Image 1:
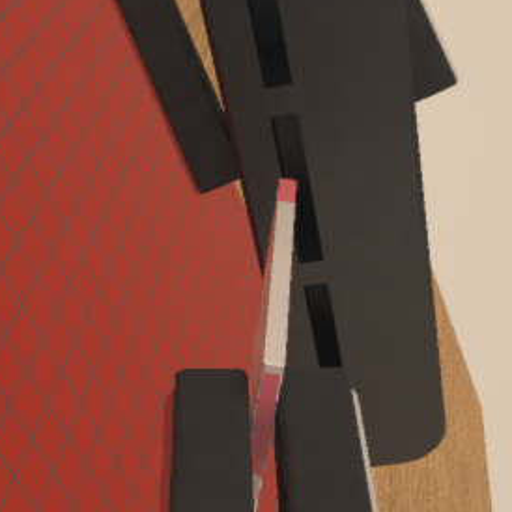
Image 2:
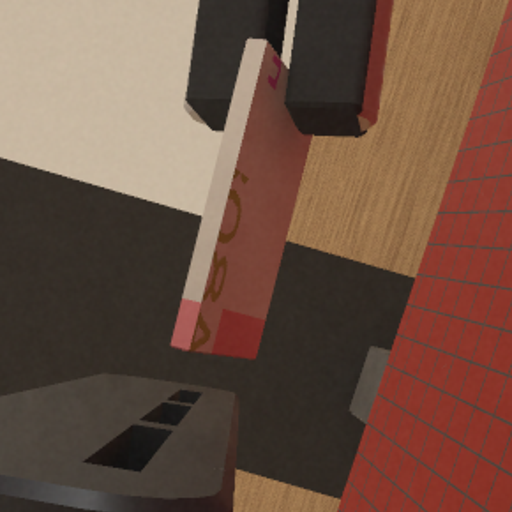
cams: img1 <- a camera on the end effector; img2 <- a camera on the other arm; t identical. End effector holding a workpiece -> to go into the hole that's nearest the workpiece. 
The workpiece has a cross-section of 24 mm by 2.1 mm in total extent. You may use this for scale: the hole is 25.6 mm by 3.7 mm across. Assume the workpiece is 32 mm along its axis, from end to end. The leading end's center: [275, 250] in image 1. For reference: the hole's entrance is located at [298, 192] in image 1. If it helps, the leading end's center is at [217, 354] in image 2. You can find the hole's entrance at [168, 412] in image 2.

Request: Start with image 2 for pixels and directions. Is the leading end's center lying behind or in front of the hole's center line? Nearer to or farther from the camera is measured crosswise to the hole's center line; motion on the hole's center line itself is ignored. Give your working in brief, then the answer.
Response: Image 2: leading end at [217, 354], hole at [168, 412]
Image 1: leading end at [275, 250], hole at [298, 192]
Let g be the gap along the axis, d the offset away from image 2's camera, and s the offset to the right in image 2
s ≈ 4.4 mm
In image 2 it looks 7.3 mm out along the axis: 1.0 g + 0.09 d = 7.3
In image 1 it looks 7.3 mm out along the axis: 0.59 g + 0.8 d + 0.07 s = 7.3
Solving: g = 7.0 mm, d = 3.6 mm
=> Behind
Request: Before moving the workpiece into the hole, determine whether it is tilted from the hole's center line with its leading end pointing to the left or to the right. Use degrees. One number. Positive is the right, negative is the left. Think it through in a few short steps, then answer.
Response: Leading end at [217, 354]
30 mm back along its center line: [282, 94]
If it were straight, that would be at [252, 91]
The difference has a component of 29.8 px to the right
At about 9.05 px/mm, that's 29.8 / 9.05 = 3.3 mm
Its back end leans asin(3.3 / 30) = 6° that way, so its leading end points to the left
=> -6
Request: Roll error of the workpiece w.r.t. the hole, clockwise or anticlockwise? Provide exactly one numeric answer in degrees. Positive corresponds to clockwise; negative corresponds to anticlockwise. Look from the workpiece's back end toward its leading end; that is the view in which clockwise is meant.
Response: 17
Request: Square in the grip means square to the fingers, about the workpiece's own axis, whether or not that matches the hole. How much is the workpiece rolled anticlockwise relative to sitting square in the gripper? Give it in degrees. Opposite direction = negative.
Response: -6
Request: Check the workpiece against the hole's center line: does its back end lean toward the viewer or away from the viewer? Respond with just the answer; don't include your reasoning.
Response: Toward
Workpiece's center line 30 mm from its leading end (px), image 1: [260, 428]
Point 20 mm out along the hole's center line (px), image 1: [311, 290]
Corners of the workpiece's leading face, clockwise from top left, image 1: [279, 177], [296, 179], [271, 316], [256, 314]
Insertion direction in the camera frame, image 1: [0.00, -0.54, 0.84]
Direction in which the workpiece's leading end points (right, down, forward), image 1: [0.11, -0.54, 0.84]
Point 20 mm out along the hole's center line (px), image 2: [193, 232]
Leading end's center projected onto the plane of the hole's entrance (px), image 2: [208, 415]
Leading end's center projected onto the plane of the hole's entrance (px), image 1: [272, 218]
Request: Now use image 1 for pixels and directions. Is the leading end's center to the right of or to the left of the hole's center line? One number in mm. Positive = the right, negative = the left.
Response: -4.0
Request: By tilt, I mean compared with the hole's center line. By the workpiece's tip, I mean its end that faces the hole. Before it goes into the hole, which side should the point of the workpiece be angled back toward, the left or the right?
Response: It should be angled back toward the left.
